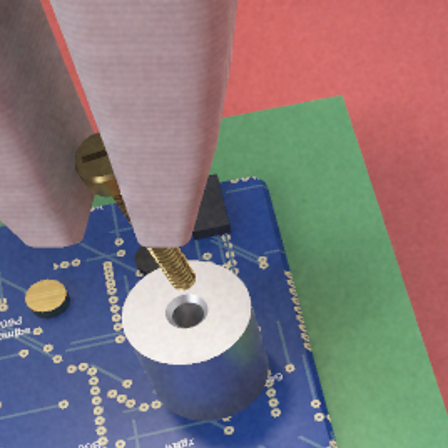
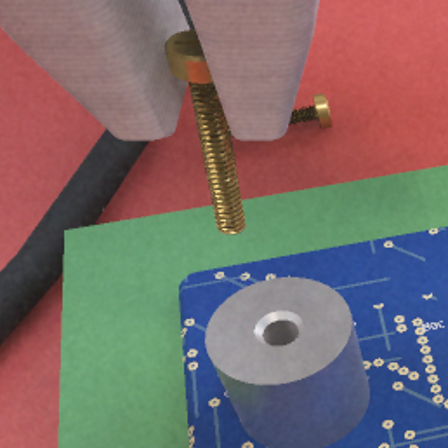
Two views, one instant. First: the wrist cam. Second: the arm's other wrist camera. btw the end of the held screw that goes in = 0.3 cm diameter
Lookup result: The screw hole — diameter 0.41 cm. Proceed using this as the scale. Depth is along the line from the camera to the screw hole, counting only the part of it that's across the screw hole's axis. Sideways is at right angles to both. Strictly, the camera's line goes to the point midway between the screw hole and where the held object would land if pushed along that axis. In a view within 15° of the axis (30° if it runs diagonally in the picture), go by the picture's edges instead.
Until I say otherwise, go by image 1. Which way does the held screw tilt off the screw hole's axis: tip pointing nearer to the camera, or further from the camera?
Further
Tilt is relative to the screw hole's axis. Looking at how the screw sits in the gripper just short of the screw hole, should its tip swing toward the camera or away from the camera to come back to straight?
Its tip should swing 3° toward the camera.
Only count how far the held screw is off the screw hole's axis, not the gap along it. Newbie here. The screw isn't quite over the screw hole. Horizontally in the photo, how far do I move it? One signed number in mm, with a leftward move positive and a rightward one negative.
+1.1 mm
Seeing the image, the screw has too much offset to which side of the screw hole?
The right
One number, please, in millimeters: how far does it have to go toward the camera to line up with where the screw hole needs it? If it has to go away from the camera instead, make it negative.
-5.3 mm
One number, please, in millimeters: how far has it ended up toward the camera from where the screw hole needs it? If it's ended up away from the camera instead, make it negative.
+5.3 mm
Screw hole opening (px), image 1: (186, 311)
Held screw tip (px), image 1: (184, 280)
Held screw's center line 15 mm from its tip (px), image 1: (120, 182)
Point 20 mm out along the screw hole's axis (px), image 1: (133, 180)
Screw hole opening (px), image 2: (279, 328)
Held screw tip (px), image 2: (231, 227)
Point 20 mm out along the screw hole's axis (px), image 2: (224, 176)
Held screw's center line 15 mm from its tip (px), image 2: (205, 83)
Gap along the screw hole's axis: 10.4 mm
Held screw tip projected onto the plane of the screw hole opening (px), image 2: (258, 299)
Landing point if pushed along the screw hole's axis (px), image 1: (207, 339)
